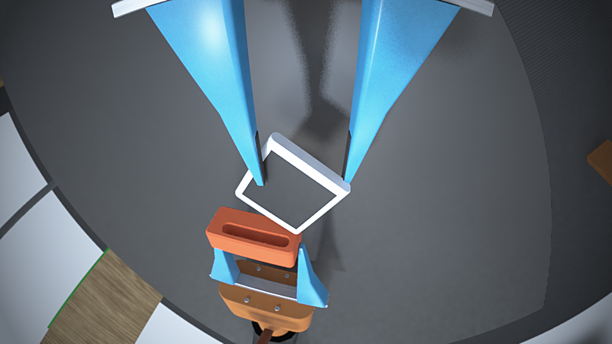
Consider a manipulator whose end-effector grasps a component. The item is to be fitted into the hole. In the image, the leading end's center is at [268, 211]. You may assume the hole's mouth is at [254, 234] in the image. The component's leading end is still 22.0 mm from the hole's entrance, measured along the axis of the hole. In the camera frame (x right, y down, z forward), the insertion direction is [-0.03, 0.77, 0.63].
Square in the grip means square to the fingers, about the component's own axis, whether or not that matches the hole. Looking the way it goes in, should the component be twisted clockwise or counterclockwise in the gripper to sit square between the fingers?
It should be twisted counterclockwise in the gripper.
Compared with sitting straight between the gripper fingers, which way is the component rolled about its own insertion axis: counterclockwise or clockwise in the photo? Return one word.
clockwise
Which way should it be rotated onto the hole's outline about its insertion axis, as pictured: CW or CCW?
CCW
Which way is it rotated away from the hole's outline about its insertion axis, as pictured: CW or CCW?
CW
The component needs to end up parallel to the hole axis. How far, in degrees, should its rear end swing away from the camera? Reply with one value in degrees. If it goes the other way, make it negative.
16
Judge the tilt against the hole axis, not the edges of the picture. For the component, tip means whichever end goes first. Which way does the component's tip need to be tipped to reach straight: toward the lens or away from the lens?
Toward the lens, by 16°.
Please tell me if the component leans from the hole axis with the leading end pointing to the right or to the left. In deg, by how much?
left, 27°
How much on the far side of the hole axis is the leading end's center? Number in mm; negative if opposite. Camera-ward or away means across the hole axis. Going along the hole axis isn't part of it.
0
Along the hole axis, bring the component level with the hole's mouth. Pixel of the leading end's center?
[270, 231]
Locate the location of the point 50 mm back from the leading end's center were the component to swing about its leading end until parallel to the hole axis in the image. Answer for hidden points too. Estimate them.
[261, 145]
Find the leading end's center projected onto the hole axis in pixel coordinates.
[250, 214]
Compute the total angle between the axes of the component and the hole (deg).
31°
